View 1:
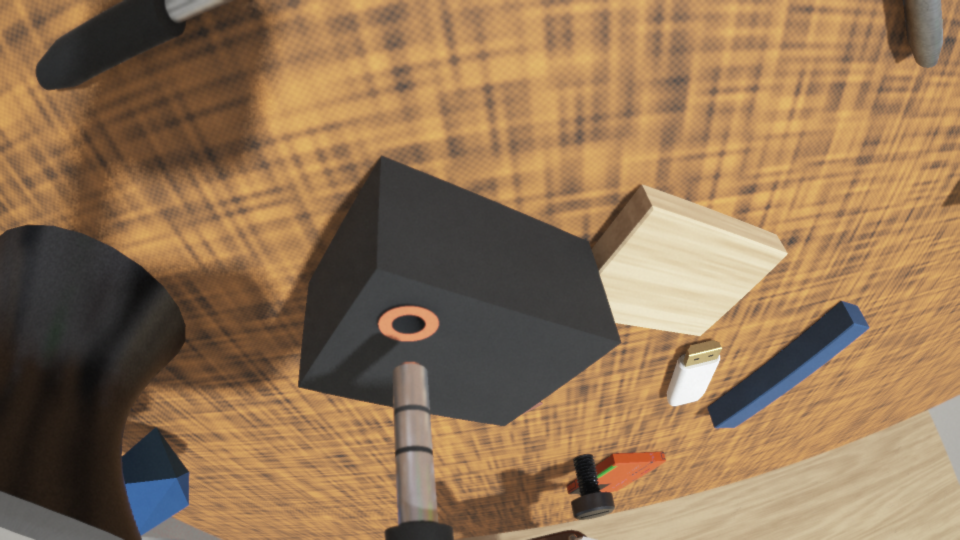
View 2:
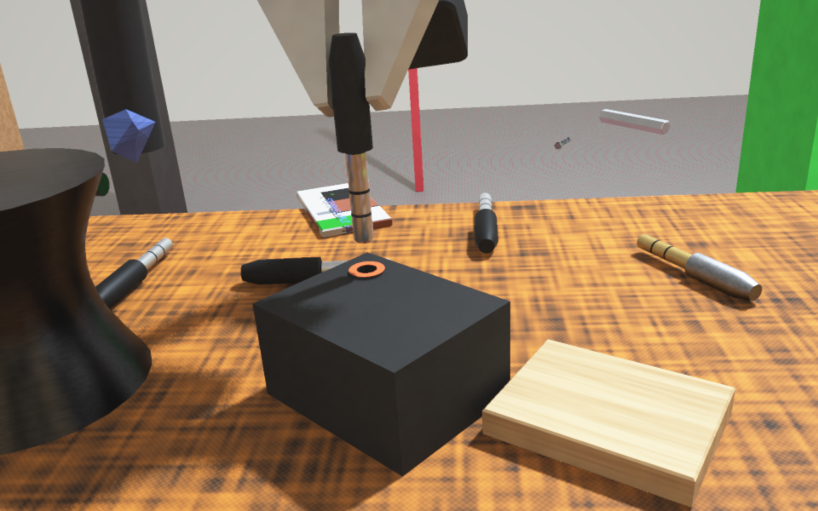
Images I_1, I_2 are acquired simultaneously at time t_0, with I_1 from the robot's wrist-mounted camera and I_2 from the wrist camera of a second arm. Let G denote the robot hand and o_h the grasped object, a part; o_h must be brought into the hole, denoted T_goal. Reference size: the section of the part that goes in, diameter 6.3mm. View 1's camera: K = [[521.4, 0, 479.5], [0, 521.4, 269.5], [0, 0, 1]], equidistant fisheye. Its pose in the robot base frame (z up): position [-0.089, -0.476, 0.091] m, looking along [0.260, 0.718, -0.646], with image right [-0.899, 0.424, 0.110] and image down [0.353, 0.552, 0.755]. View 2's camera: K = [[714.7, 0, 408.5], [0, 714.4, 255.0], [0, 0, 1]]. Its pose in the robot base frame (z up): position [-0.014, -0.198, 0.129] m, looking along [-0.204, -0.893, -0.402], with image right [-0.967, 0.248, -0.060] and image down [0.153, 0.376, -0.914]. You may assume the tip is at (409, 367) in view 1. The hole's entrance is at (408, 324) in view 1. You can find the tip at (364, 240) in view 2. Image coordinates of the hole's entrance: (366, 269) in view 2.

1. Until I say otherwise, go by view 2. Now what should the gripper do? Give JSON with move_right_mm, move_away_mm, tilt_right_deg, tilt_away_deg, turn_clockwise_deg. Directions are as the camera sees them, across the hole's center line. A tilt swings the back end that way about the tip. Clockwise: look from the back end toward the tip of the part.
{"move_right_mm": 0.1, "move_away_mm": -0.1, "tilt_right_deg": 0, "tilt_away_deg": 0, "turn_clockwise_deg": 0}
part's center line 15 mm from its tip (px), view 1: (413, 444)
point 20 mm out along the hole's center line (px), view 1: (412, 419)
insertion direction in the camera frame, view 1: [-0.11, -0.76, 0.65]
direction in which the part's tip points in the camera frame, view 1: [-0.11, -0.76, 0.64]
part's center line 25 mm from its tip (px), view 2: (356, 164)
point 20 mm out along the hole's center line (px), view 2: (361, 210)
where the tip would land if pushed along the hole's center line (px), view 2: (366, 268)
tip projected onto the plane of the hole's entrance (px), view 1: (408, 324)
